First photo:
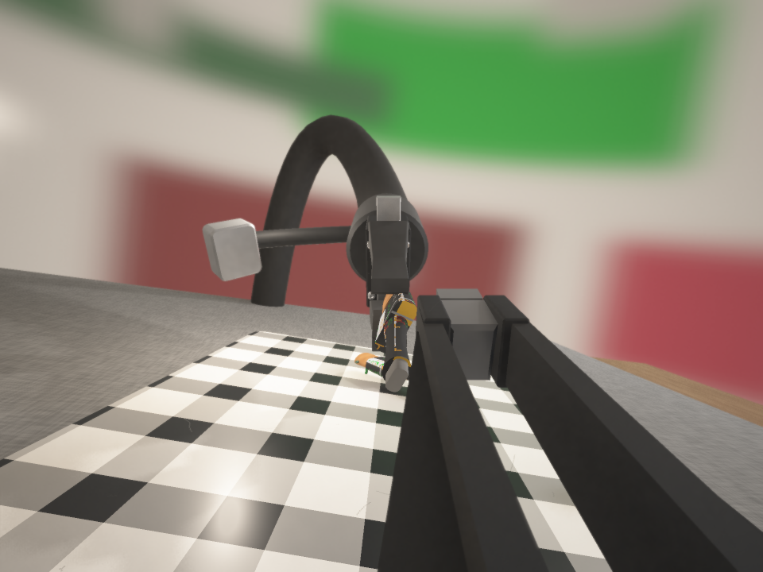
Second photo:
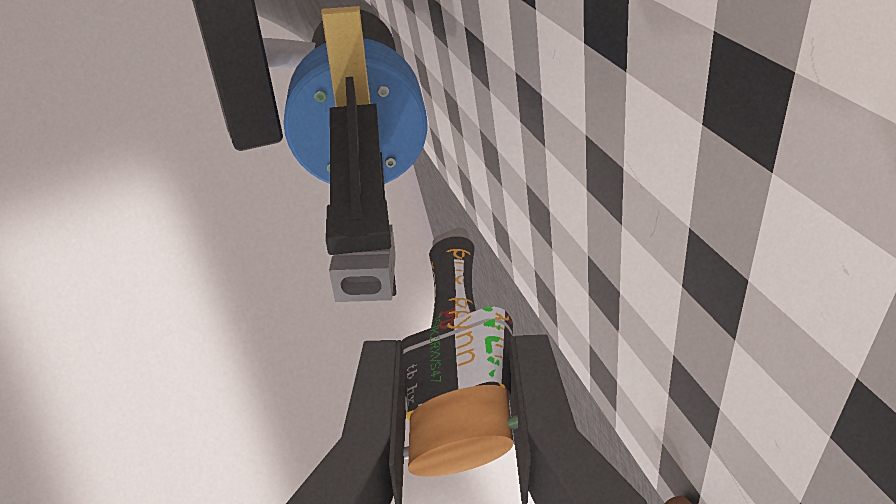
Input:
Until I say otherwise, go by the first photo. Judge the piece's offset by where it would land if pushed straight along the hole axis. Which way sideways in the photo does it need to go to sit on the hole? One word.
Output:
right
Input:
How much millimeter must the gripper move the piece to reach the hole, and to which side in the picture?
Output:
23.4 mm to the right
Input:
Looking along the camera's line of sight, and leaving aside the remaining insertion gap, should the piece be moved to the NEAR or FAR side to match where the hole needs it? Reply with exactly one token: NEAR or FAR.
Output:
NEAR
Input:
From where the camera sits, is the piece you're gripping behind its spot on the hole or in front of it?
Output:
Behind
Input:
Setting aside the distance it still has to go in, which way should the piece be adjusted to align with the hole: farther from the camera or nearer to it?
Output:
Nearer
